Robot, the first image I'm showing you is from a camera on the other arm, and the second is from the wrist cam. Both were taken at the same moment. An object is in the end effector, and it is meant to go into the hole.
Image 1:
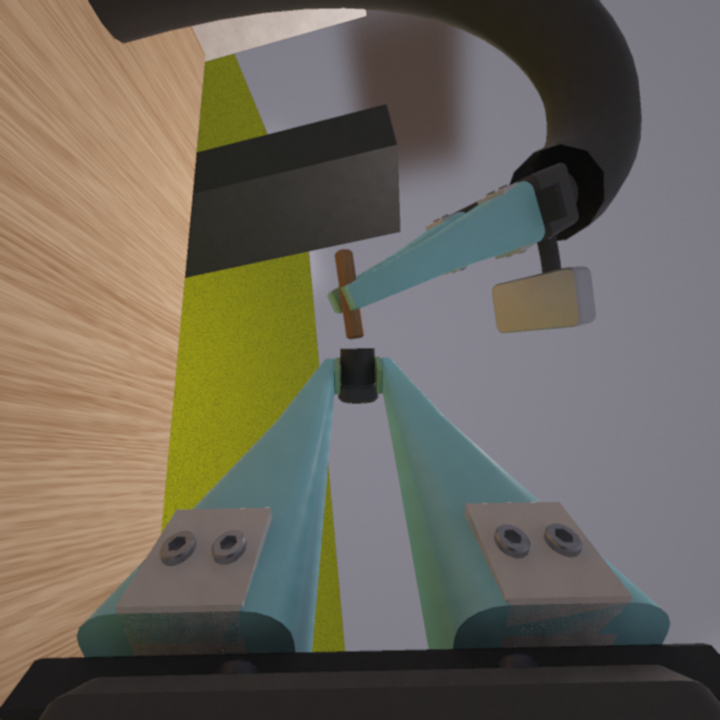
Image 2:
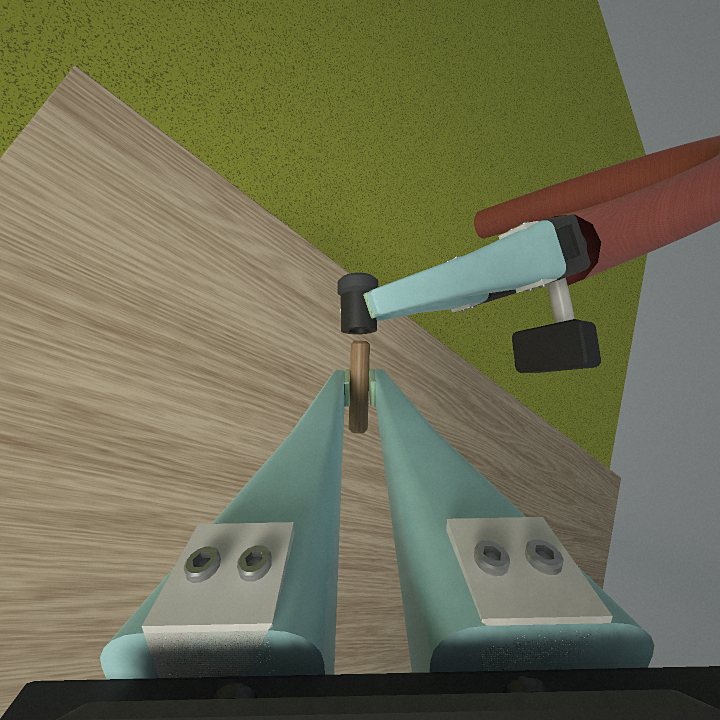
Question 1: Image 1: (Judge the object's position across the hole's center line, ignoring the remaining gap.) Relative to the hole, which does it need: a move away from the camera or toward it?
away
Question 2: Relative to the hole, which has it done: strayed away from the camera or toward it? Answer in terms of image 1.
toward
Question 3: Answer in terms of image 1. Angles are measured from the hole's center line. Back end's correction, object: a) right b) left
a
